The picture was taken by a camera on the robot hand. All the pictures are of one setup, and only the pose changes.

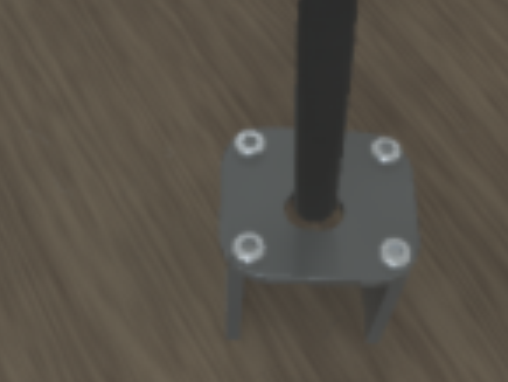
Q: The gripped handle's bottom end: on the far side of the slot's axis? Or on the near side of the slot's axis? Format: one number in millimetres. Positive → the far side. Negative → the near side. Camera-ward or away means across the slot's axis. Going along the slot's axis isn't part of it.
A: -1

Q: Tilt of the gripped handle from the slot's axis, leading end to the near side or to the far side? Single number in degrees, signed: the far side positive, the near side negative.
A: 5.1

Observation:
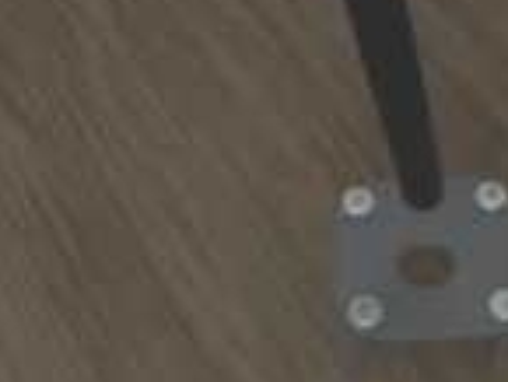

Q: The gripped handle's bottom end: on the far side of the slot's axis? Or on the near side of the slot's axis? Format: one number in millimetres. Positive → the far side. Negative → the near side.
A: 8

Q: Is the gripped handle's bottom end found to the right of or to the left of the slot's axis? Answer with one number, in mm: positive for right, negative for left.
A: -1

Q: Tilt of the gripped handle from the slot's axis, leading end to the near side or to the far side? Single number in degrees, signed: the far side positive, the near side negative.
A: 2.4

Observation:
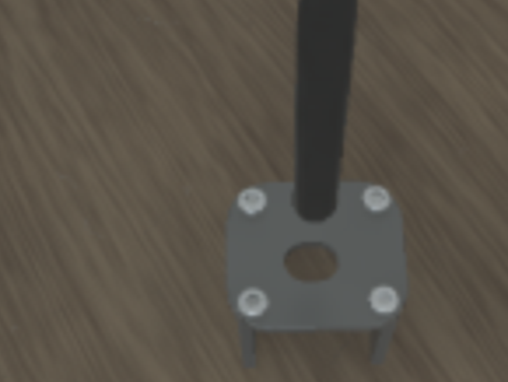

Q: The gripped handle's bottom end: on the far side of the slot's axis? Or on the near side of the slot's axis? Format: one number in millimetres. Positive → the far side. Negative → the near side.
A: 0

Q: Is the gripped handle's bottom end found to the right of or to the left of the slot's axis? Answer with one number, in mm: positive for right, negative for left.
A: 0

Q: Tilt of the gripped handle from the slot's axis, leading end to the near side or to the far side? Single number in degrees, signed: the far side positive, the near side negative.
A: 0.0

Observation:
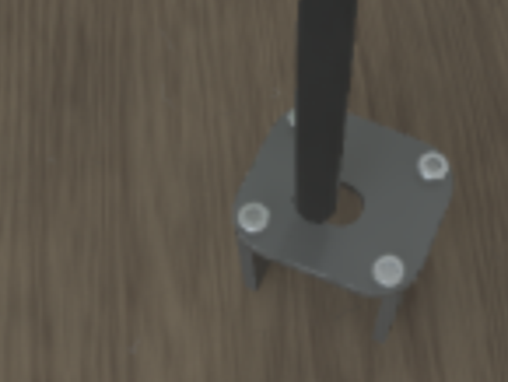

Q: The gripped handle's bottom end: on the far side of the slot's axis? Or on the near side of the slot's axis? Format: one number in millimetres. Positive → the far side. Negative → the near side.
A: -3

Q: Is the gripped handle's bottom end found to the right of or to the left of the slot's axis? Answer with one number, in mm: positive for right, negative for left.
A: -4

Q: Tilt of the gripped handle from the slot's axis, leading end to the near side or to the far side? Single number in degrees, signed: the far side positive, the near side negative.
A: -3.4

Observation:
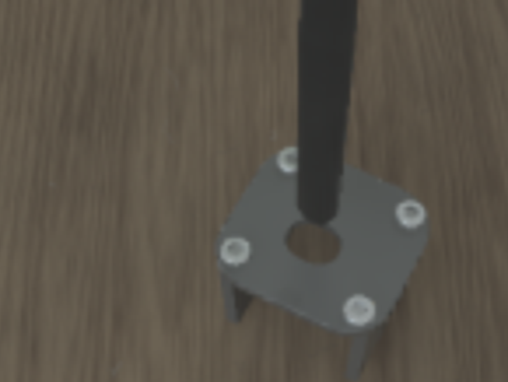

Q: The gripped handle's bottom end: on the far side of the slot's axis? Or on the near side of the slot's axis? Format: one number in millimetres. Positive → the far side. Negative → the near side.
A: 0

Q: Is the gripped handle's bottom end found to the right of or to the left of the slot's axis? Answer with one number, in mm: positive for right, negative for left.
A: 0

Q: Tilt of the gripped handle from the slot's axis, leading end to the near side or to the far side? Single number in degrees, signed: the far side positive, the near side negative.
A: -0.2
